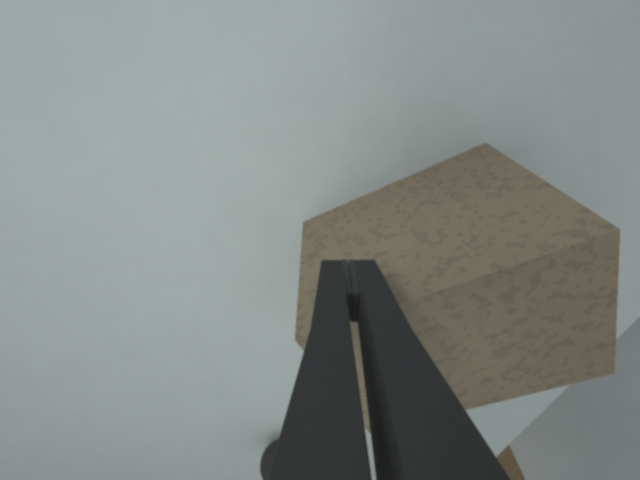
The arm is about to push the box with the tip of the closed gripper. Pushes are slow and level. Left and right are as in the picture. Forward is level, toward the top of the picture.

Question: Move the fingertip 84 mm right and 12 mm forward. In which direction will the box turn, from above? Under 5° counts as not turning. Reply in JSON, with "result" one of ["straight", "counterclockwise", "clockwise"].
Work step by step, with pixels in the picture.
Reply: The push goes from (347, 272) to (599, 242).
In the picture, it goes mostly right.
The center of mass is at (429, 283). Projected to the push's height, it's at (455, 340).
The push's line passes above the center of mass.
Pushing right, above the center of mass, turns it clockwise.
Answer: {"result": "clockwise"}

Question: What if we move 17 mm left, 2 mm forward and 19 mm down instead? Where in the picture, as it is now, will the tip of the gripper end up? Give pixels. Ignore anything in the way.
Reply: (300, 238)

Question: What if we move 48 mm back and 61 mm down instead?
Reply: (335, 271)

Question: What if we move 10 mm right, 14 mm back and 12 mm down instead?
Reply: (368, 280)

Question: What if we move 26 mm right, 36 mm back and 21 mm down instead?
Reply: (394, 304)

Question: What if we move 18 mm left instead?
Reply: (295, 273)

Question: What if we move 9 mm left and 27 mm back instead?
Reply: (321, 326)

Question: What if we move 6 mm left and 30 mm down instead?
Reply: (328, 229)

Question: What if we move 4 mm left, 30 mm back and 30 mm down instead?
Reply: (330, 281)
